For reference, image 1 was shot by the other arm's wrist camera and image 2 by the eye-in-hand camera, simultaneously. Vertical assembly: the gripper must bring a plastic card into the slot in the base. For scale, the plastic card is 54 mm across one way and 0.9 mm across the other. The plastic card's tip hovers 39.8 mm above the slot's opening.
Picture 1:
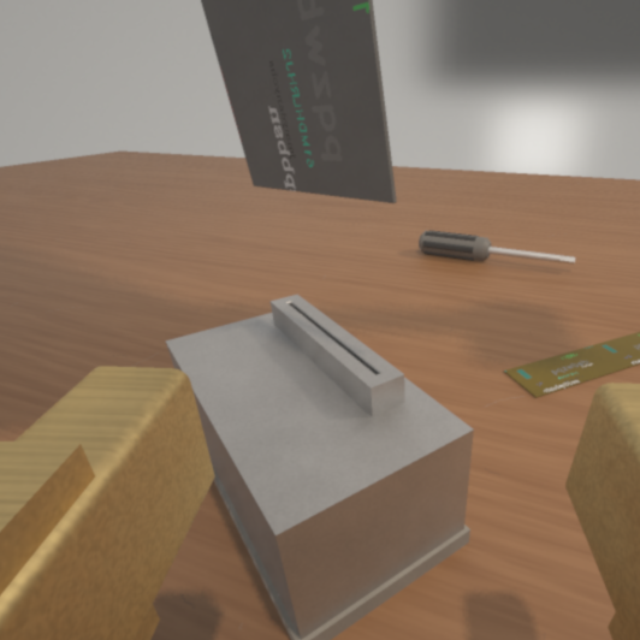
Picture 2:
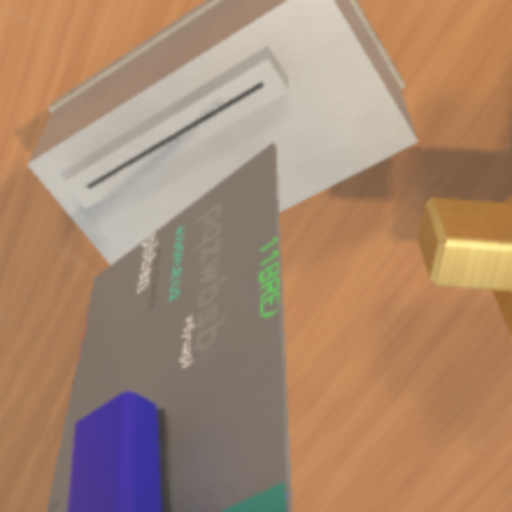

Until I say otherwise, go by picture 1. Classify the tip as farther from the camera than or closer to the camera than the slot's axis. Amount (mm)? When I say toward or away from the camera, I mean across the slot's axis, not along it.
5.5 mm closer
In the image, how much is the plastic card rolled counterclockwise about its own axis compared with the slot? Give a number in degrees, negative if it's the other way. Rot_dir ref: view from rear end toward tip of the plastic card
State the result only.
10
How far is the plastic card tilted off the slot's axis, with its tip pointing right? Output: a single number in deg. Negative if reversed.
6
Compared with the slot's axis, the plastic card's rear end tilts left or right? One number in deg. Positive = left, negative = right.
6
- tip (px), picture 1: [314, 193]
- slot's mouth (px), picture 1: [327, 332]
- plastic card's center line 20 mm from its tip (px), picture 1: [292, 95]
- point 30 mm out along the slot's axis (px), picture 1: [316, 229]
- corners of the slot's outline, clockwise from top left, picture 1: [288, 303], [292, 302], [378, 370], [374, 372]
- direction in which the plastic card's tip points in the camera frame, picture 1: [0.11, 0.83, 0.54]
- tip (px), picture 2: [178, 215]
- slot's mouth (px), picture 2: [170, 139]
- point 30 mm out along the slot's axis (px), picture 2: [158, 197]
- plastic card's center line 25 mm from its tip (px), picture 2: [170, 293]
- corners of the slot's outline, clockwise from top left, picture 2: [88, 184], [257, 84], [260, 88], [91, 188]
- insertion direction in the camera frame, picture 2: [0.16, -0.55, 0.82]
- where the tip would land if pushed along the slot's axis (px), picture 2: [191, 135]
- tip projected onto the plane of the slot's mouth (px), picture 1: [329, 341]
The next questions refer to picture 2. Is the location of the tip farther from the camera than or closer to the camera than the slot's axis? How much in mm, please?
2.1 mm closer
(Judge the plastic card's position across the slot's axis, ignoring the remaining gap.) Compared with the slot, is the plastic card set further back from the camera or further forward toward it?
Further forward
